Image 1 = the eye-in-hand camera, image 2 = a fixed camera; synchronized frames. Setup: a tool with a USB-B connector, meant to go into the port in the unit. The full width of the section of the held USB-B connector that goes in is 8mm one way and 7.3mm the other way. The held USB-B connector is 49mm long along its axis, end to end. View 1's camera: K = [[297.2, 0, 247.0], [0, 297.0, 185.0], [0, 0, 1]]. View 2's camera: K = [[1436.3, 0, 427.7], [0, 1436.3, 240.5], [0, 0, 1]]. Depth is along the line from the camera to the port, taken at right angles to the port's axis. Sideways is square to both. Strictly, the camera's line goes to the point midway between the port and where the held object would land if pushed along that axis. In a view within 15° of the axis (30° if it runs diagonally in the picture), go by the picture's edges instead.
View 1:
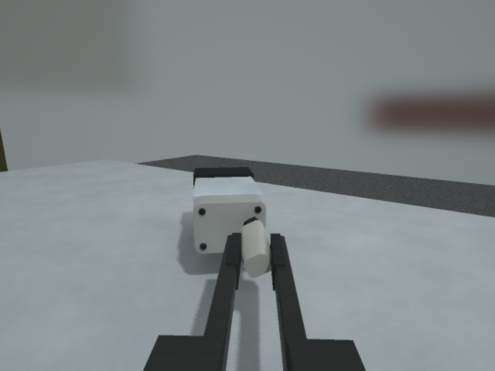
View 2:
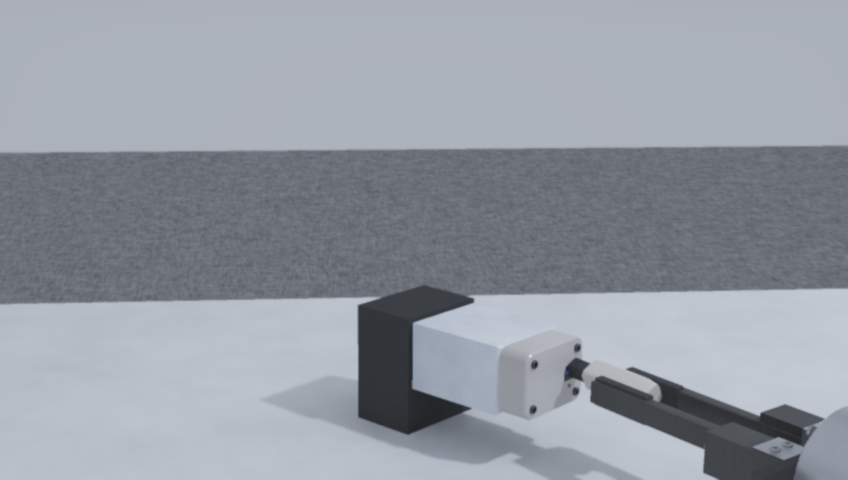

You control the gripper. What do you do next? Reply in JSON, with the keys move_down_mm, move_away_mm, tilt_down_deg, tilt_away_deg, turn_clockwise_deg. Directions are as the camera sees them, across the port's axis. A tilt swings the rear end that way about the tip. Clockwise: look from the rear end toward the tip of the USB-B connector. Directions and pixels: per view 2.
{"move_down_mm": 3.4, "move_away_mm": -0.9, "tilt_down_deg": -5, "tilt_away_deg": 5, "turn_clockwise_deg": 26}
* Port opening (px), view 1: (249, 227)
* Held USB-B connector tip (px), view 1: (253, 223)
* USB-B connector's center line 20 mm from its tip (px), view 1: (254, 237)
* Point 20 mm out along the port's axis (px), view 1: (254, 240)
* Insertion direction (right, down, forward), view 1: [-0.13, -0.23, 0.97]
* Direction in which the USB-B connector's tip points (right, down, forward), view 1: [-0.02, -0.27, 0.96]
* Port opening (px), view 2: (569, 372)
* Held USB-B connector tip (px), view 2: (573, 366)
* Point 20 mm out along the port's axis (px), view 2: (603, 382)
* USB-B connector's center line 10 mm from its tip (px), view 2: (588, 372)
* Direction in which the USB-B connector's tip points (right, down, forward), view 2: [-0.67, -0.24, 0.71]
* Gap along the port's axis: 0.6 mm
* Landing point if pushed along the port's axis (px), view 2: (572, 365)
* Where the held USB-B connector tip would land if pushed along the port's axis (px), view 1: (252, 222)
